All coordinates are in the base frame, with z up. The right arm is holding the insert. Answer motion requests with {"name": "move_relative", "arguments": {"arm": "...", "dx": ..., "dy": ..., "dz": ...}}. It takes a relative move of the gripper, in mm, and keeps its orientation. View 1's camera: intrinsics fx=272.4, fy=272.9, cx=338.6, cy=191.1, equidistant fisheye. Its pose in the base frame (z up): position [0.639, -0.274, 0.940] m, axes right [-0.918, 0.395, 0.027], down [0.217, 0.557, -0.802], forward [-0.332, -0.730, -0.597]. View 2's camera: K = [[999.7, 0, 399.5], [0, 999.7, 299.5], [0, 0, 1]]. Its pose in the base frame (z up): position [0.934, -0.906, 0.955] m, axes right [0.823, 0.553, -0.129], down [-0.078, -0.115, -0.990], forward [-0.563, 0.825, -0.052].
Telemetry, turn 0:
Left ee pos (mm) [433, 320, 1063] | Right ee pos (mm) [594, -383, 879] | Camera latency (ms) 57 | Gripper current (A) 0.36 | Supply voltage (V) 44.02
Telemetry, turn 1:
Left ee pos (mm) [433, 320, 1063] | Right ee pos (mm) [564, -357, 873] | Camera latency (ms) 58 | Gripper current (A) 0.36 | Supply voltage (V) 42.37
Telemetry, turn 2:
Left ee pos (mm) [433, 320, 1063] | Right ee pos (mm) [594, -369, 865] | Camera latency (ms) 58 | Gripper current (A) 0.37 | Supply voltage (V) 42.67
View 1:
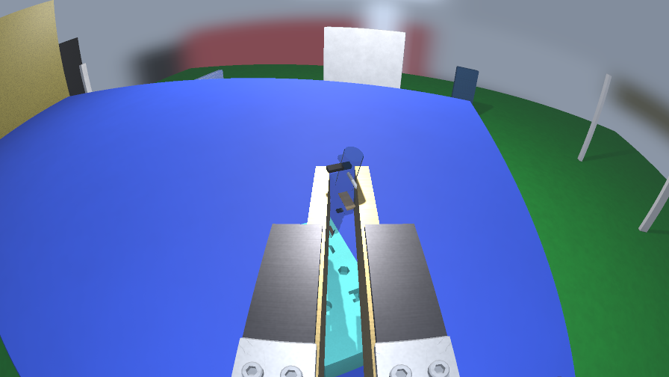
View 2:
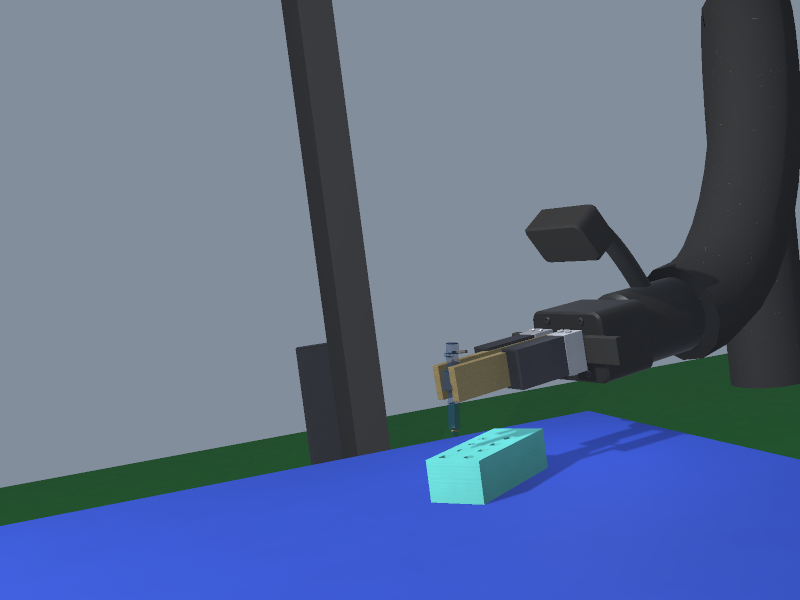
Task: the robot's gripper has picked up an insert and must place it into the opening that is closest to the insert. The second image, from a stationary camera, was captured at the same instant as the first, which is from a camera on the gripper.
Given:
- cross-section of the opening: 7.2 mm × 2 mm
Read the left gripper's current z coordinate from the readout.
1063 mm
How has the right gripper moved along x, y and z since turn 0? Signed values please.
[0, 14, -14]
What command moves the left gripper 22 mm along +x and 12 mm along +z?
{"name": "move_relative", "arguments": {"arm": "left", "dx": 22, "dy": 0, "dz": 12}}
